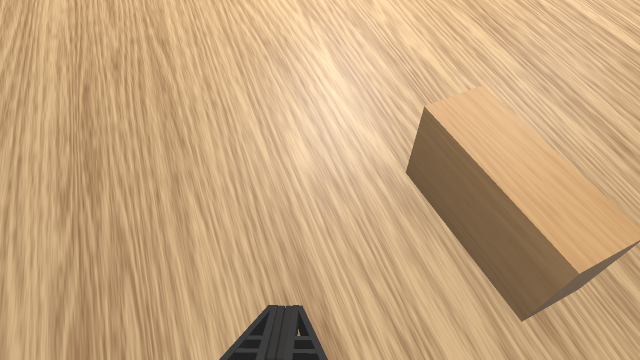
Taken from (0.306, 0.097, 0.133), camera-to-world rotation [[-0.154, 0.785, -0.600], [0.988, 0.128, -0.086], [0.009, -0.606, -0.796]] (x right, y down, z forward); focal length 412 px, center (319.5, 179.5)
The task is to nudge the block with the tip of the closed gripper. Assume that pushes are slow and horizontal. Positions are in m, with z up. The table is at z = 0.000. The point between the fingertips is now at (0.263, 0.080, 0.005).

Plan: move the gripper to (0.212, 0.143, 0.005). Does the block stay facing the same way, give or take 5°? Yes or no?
No

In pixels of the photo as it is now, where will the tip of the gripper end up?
(477, 205)
